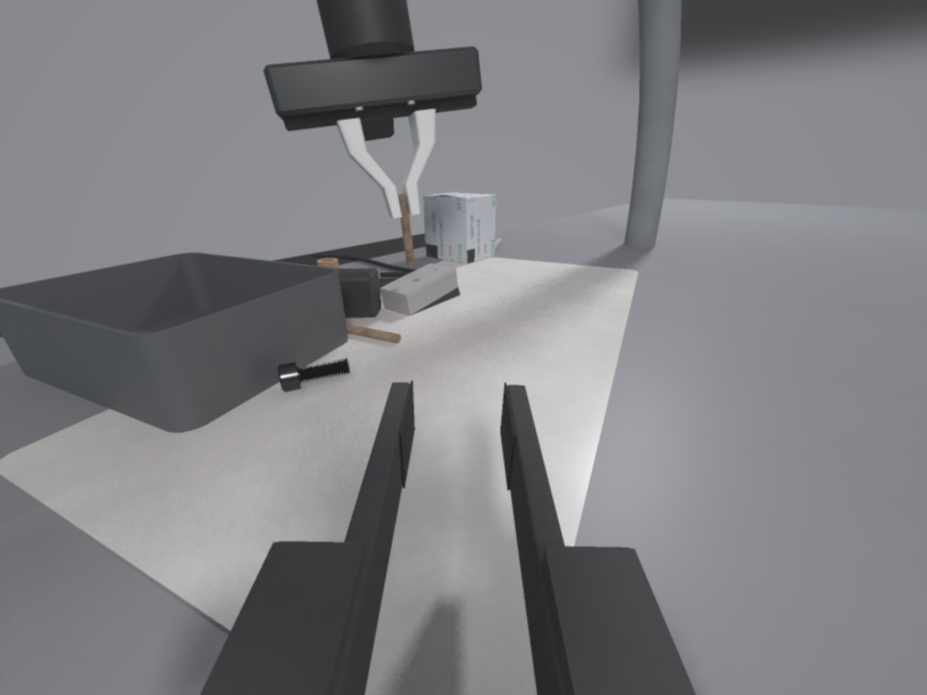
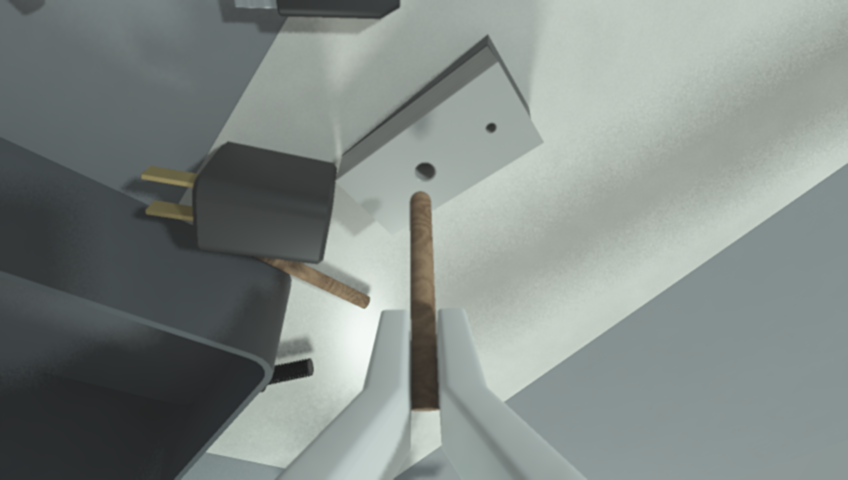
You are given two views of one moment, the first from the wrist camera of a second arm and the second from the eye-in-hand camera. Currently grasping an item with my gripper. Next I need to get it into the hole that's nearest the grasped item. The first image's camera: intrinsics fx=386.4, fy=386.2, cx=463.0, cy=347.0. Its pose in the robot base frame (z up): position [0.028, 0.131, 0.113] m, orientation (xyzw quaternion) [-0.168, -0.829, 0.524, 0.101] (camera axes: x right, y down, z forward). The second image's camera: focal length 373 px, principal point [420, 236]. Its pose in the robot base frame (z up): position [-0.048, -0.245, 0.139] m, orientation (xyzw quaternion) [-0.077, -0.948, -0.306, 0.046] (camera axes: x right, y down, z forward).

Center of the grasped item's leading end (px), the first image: [410, 265]
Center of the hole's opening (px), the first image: [415, 279]
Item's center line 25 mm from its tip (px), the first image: [407, 240]
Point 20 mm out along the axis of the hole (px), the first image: [411, 257]
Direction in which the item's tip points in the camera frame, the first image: [0.00, 0.63, 0.78]
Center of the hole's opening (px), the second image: [424, 172]
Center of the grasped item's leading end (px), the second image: [420, 193]
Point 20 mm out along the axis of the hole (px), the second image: [427, 205]
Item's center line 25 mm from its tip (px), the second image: [421, 264]
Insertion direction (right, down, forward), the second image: [-0.03, -0.64, 0.77]
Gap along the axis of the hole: 0.0134 m
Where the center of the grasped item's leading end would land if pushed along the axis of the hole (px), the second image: [419, 171]
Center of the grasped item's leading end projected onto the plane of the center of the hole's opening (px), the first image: [413, 280]
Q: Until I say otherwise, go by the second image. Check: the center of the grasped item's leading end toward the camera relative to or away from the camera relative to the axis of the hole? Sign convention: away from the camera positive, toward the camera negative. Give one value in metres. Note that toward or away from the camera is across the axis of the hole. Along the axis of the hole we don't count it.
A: -0.0002
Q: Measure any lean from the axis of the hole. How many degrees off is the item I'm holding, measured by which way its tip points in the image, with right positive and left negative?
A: 2°
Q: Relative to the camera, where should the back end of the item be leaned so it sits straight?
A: Toward the camera
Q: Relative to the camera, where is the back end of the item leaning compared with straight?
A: Away from the camera
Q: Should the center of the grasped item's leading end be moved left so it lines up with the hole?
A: No
